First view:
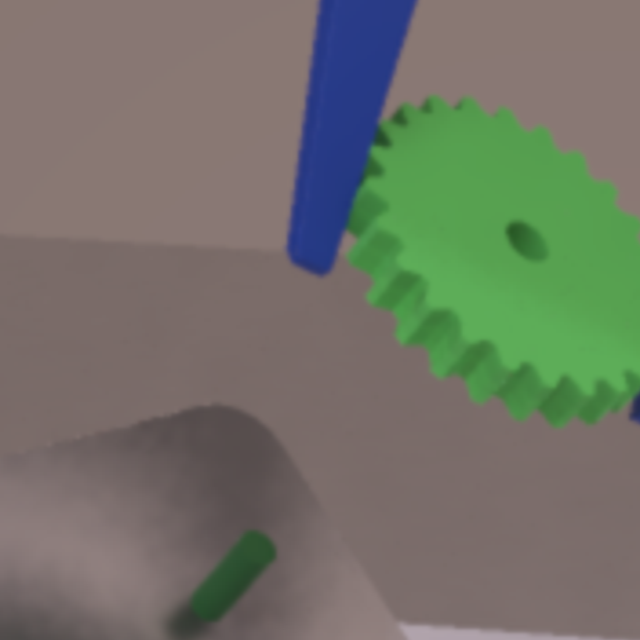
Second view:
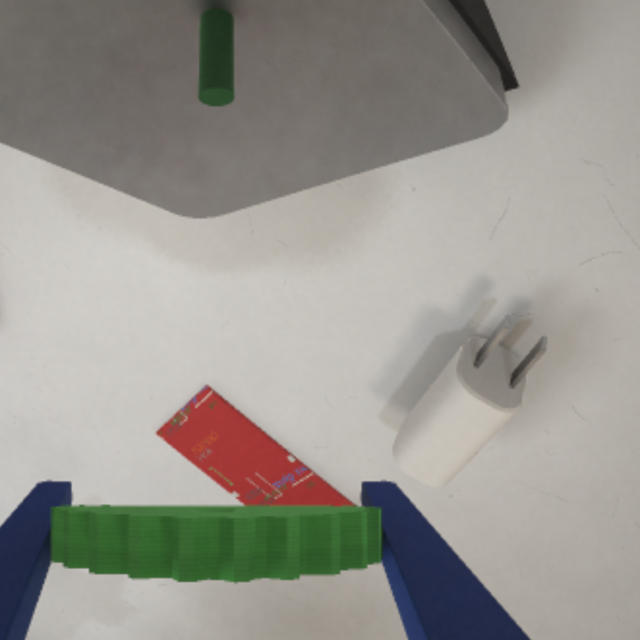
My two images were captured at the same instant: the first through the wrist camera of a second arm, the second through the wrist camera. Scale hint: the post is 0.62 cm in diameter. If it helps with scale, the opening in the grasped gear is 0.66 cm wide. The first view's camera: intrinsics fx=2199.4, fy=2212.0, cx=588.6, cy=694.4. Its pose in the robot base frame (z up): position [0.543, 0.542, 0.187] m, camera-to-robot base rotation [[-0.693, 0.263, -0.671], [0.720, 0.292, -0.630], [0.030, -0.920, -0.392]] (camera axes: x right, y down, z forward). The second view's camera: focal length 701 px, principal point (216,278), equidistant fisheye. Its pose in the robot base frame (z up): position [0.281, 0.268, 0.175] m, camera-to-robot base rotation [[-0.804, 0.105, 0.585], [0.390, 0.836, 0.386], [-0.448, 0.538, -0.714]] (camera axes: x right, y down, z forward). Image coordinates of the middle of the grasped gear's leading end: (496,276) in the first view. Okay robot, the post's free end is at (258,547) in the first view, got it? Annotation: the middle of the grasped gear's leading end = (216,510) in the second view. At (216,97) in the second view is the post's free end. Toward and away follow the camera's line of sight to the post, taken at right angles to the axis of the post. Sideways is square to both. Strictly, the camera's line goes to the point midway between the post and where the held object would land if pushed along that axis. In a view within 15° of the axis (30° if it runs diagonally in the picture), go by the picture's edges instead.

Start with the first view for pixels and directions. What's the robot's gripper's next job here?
It's lined up and straight, so guide it straight on.
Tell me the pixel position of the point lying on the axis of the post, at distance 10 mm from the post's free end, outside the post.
(289,512)
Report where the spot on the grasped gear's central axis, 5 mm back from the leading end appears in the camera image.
(517,253)
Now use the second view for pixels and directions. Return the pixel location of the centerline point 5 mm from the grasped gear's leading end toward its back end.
(216,544)
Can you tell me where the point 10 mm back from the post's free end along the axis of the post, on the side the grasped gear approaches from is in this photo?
(216,148)
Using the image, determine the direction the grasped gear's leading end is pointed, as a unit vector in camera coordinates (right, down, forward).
[0.00, -0.96, 0.29]
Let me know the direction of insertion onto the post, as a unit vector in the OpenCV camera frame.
[0.00, -0.96, 0.29]
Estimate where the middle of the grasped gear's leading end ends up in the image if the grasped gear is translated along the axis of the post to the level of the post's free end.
(217,97)
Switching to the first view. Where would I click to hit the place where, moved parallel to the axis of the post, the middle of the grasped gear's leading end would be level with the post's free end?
(259,547)
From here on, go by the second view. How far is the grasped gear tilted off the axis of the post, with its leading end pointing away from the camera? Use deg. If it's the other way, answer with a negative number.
0
